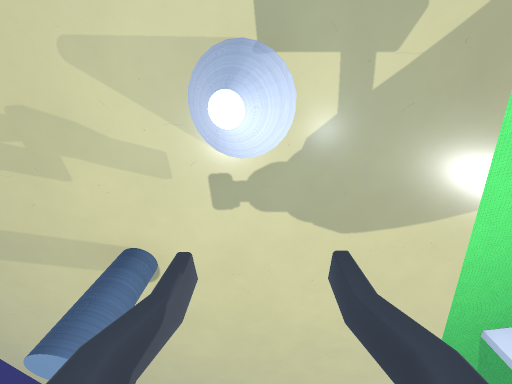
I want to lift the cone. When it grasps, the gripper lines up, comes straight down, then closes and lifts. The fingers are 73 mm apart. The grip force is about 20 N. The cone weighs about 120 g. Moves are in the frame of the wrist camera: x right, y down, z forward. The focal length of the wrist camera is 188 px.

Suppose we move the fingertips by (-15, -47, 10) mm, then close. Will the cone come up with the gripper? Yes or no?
No

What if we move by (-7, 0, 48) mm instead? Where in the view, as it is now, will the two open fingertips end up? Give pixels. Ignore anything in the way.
(205, 243) and (297, 242)

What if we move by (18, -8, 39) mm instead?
(236, 236) and (334, 234)

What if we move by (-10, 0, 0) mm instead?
(177, 267) and (312, 266)

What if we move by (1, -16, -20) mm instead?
(181, 248) and (350, 247)

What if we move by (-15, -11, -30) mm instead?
(132, 269) and (321, 268)

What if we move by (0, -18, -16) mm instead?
(183, 241) and (344, 239)

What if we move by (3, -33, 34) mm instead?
(214, 203) and (315, 201)

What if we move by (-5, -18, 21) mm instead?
(197, 227) and (309, 225)
